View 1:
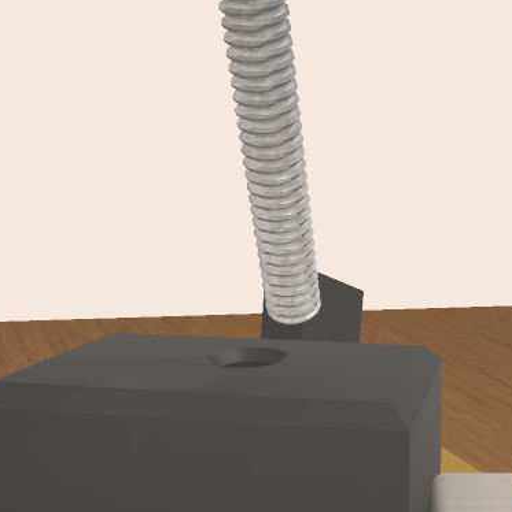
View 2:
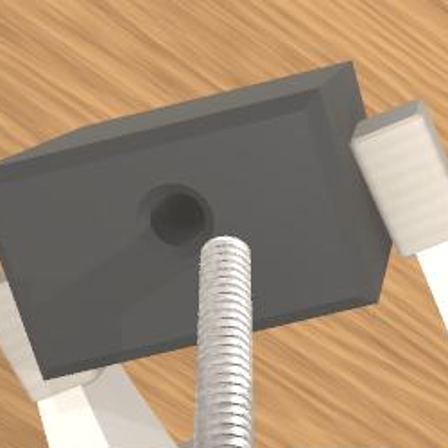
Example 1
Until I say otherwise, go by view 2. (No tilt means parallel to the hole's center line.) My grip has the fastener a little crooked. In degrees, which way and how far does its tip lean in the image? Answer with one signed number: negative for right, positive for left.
9.1°

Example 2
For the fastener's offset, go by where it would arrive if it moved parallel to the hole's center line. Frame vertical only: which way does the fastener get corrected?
Toward the top

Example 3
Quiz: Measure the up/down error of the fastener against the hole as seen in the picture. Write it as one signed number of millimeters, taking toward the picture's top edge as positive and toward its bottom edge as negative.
-2 mm

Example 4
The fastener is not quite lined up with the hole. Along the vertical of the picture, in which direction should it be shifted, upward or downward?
Upward

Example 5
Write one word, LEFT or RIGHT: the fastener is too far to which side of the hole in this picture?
RIGHT

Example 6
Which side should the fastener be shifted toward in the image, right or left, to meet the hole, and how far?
Left, 6 mm

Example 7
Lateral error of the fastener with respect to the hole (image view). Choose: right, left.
Right

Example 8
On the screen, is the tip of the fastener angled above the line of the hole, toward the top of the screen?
Yes

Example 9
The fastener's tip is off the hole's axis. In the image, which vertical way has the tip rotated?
Up

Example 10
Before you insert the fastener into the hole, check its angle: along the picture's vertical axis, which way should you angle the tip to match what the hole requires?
Down
